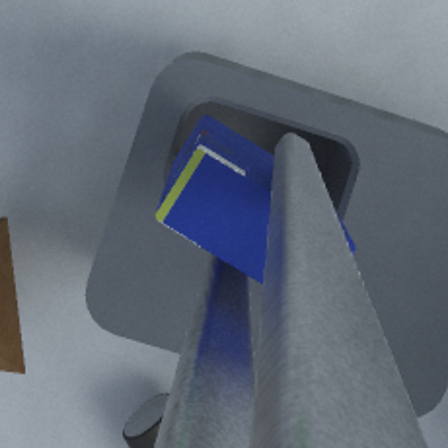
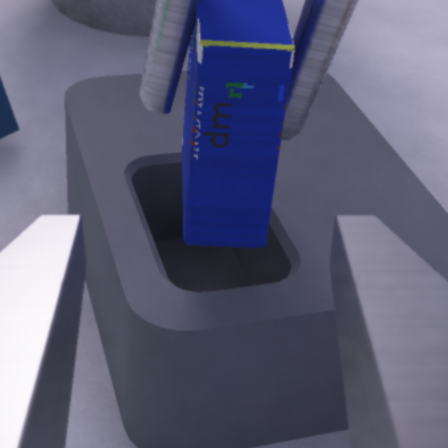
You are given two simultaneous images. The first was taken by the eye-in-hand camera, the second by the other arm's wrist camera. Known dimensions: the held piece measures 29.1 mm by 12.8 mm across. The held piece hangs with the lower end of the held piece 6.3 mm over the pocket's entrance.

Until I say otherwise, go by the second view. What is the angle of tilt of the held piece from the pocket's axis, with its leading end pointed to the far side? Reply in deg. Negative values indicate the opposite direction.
0
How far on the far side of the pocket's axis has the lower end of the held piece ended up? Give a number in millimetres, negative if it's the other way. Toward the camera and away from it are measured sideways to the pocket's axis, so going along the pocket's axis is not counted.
-2.6
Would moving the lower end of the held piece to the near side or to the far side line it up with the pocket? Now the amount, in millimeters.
2.6 mm to the far side
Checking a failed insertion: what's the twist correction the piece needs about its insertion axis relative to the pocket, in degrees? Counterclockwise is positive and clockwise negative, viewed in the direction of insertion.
14°
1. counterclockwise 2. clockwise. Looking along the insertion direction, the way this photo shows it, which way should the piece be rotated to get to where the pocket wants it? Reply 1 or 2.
1
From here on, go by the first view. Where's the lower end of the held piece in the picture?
[248, 176]
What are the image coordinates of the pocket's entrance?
[262, 169]
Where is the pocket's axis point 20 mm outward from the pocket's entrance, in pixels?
[269, 194]
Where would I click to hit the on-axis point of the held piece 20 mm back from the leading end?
[252, 205]
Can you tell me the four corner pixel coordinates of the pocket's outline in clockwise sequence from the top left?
[194, 96], [359, 149], [329, 241], [163, 190]
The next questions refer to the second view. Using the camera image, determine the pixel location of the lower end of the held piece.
[220, 192]
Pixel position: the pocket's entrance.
[207, 212]
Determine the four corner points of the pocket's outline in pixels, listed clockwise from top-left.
[126, 161], [232, 151], [301, 273], [175, 290]
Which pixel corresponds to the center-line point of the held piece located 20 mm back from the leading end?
[232, 86]
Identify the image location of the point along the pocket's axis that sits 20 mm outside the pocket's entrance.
[215, 111]
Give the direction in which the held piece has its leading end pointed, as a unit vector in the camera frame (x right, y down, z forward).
[-0.08, 0.82, 0.57]
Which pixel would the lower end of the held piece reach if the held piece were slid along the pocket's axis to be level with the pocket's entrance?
[218, 222]
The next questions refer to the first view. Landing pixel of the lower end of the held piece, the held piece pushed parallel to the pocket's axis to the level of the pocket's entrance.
[247, 169]
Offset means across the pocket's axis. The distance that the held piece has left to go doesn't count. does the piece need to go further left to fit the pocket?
no
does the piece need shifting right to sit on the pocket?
yes
